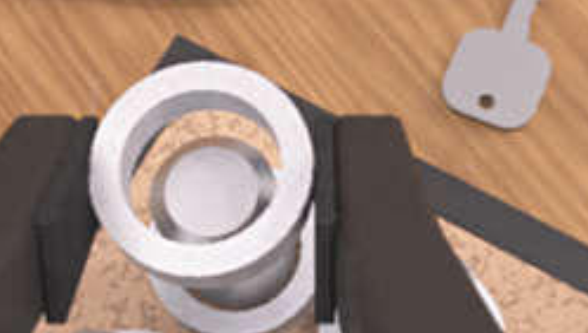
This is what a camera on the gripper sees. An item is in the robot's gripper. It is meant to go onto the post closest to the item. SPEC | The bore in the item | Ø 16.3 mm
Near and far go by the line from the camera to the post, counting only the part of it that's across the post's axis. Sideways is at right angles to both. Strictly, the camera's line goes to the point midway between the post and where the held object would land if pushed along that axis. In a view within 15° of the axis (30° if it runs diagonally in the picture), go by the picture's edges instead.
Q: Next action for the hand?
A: It's lined up and straight, so guide it straight on.
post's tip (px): (211, 190)
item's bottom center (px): (208, 183)
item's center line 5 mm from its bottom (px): (201, 168)
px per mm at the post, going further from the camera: 8.9
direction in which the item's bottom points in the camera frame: [0.06, 0.33, 0.94]
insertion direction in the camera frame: [0.05, 0.33, 0.94]
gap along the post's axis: 3.1 mm
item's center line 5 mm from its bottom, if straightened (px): (201, 168)
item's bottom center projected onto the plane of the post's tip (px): (212, 193)
